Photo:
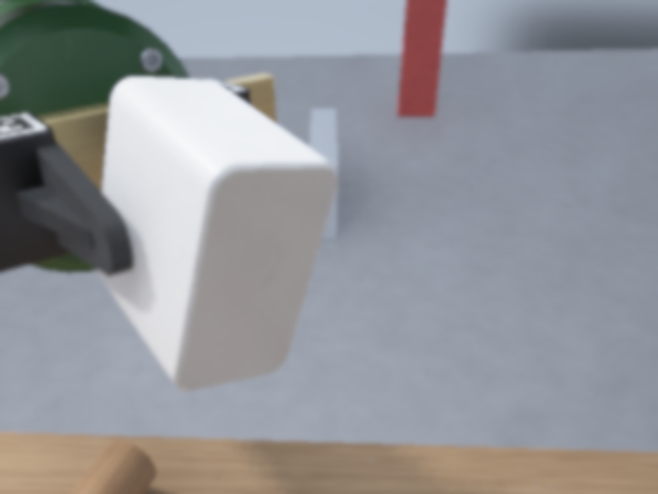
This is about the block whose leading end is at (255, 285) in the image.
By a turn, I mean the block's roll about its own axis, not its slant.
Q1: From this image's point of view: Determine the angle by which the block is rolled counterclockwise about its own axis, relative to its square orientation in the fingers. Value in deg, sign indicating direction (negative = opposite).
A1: -12
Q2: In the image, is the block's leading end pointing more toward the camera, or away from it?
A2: Toward
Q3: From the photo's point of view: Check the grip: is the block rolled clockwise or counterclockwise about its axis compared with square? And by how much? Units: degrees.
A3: Clockwise, 12 degrees
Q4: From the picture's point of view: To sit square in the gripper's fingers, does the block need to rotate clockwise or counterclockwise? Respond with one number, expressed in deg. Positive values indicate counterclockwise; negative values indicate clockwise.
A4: +12
